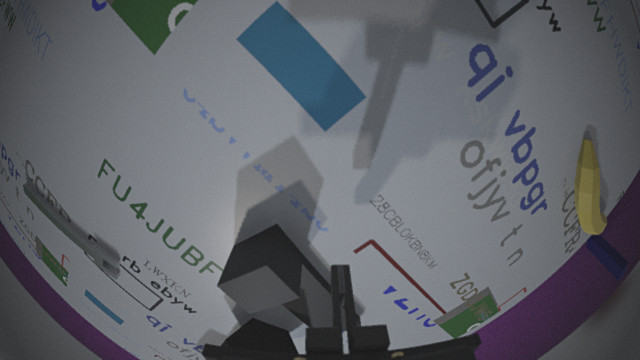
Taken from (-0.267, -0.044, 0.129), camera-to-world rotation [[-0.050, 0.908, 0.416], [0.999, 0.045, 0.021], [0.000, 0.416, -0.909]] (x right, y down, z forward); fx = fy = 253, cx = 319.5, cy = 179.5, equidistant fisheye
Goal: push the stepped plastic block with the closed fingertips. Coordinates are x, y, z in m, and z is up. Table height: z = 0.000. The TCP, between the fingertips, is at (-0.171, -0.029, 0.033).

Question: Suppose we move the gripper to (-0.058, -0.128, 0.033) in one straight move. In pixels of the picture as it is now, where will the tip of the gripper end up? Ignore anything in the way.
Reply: (211, 347)

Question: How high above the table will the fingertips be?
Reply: 0.033 m

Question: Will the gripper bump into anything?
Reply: Yes

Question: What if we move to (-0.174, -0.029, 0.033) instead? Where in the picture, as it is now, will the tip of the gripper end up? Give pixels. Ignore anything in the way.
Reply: (339, 267)

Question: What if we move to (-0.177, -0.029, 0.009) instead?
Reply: (337, 235)

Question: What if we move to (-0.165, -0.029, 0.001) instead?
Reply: (335, 242)

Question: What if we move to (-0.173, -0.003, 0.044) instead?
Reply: (391, 282)

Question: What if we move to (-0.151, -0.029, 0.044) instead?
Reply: (337, 309)

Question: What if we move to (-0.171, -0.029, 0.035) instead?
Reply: (339, 273)
